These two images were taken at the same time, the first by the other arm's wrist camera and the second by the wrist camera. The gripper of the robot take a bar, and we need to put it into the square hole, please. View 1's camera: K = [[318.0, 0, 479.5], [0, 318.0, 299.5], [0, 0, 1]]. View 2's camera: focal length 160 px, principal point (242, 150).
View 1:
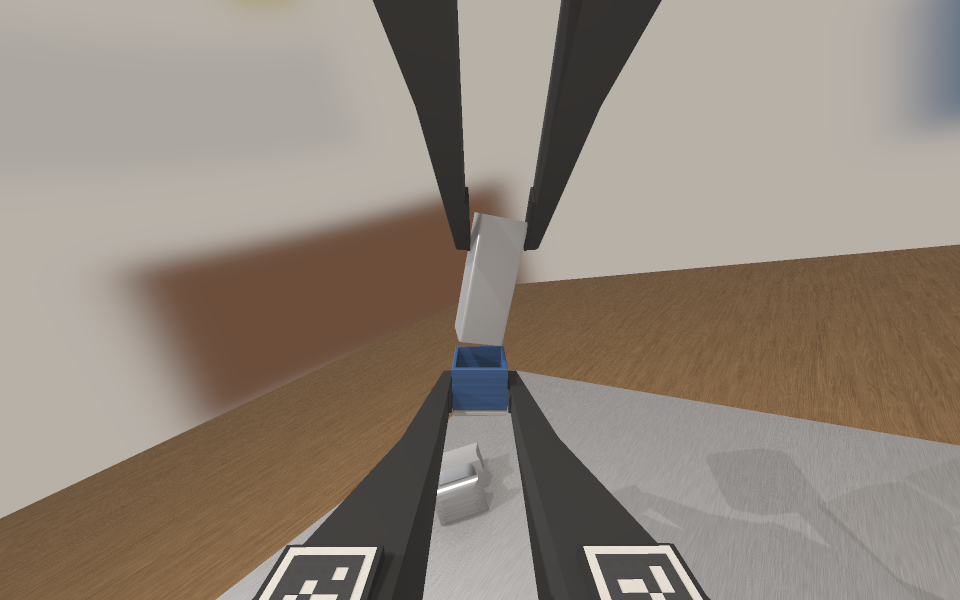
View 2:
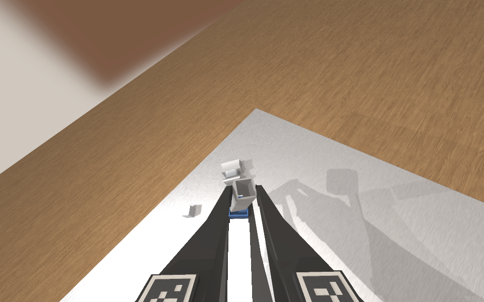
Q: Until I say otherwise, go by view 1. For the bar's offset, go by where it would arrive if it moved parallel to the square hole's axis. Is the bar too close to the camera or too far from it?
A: Too far
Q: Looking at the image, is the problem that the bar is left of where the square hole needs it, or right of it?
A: It's left of it.
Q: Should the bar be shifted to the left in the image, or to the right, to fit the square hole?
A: It should be shifted to the right.
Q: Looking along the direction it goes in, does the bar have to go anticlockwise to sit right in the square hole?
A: No
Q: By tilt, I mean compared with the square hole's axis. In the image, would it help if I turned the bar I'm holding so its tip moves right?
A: Yes
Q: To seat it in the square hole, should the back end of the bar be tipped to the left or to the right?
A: left
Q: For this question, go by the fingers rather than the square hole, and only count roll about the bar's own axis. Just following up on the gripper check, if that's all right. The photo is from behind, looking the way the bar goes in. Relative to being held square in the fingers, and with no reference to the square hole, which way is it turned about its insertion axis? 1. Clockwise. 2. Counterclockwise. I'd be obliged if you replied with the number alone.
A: 2
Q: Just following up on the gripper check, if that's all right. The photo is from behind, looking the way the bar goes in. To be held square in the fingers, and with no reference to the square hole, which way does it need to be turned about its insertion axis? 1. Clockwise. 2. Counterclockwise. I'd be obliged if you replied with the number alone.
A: 1
